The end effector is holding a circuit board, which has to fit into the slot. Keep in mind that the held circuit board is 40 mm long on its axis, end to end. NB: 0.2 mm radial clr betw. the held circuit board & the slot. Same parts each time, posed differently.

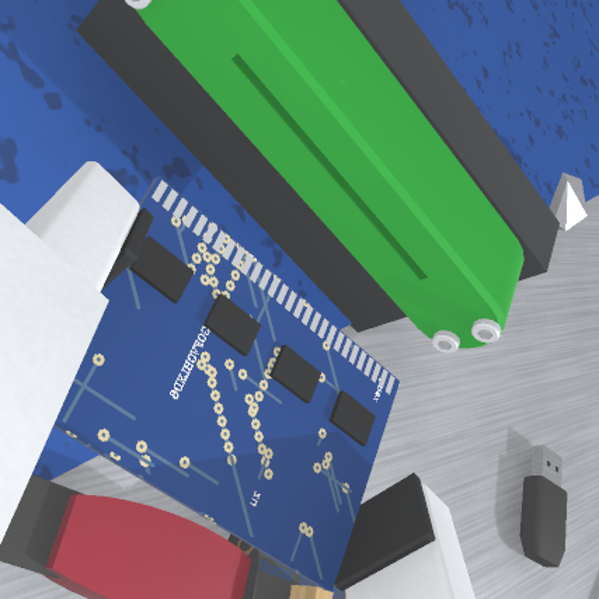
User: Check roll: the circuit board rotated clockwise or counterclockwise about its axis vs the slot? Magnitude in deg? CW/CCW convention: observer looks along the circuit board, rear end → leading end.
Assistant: 0.0°
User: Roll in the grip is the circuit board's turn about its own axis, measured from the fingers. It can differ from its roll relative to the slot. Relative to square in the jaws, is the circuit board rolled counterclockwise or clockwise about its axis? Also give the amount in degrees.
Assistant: 0.2° clockwise
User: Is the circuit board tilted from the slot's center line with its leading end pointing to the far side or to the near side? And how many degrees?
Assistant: 6.2° to the near side
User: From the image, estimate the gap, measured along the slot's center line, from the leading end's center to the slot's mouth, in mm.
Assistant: 30

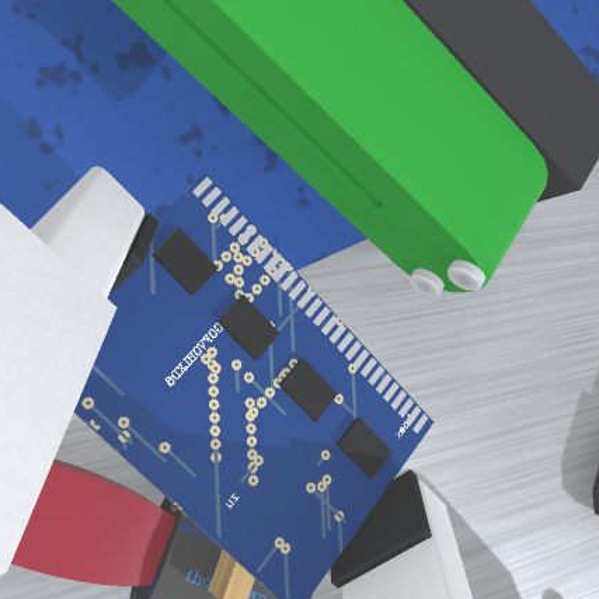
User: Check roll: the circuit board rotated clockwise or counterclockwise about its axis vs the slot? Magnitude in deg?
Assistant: 1.3° counterclockwise
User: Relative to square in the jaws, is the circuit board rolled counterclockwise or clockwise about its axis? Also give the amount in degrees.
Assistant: 6.8° counterclockwise
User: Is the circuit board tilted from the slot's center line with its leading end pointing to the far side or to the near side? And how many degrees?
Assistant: 4.8° to the far side
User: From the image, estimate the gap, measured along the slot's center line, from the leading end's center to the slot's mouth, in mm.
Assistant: 16

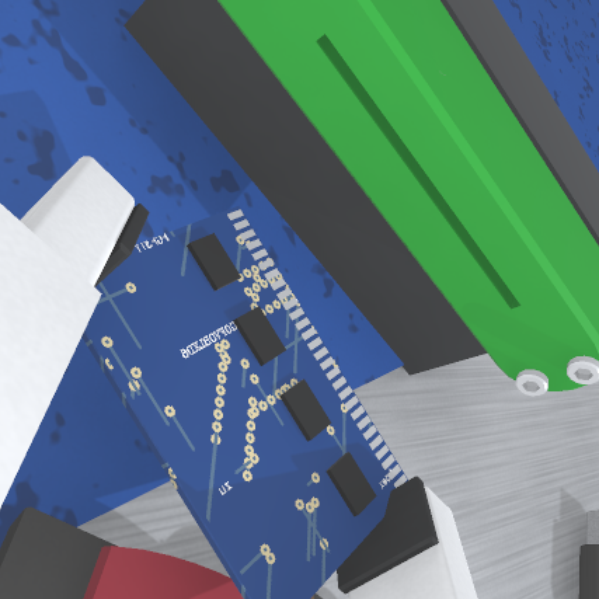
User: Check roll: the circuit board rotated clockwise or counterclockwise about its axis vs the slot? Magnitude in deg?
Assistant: 6.9° counterclockwise
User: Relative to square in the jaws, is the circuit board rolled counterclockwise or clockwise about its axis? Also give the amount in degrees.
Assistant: 6.9° counterclockwise
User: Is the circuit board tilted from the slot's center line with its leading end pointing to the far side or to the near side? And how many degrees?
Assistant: 11.1° to the far side
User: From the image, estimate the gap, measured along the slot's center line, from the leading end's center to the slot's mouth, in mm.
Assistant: 22

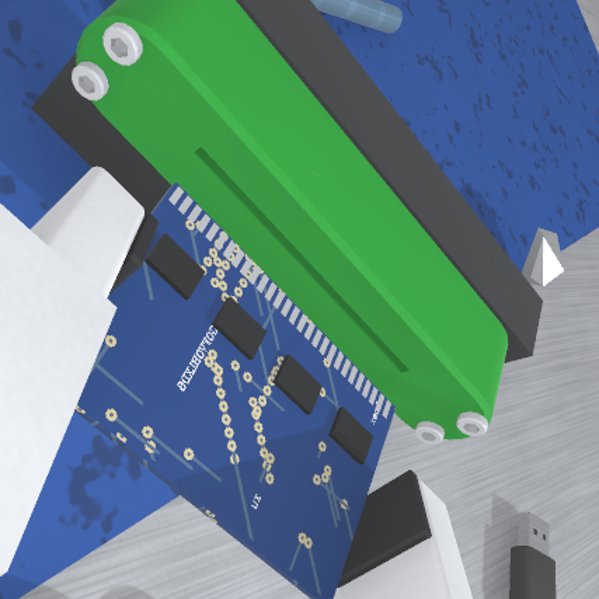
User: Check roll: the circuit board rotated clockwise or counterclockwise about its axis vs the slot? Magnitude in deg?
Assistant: 0.0°
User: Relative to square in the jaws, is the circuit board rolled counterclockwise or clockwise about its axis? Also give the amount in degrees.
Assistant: 0.0°
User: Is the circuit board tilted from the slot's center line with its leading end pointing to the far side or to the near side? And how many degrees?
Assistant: 0.0°
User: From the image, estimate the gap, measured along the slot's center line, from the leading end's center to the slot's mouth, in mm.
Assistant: 9

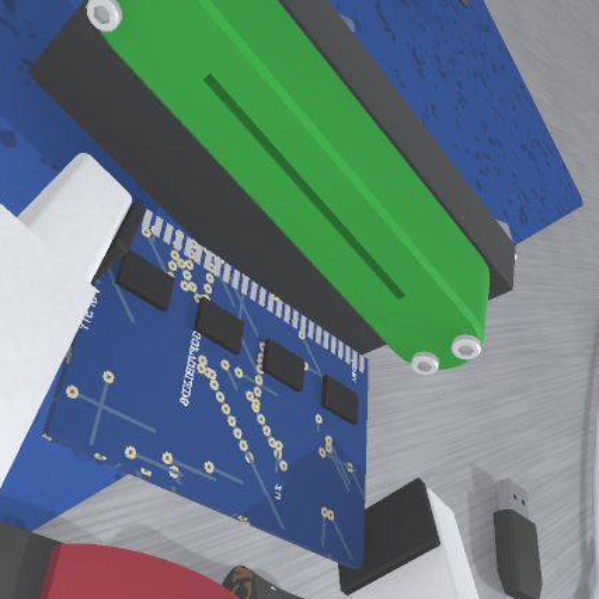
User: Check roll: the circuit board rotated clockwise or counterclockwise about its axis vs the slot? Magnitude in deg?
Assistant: 0.1° clockwise
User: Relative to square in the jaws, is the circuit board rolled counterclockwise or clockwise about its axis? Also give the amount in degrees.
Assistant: 0.2° clockwise
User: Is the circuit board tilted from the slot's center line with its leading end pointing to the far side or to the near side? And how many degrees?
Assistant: 7.8° to the near side
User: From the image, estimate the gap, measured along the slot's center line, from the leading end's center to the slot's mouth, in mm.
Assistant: 25
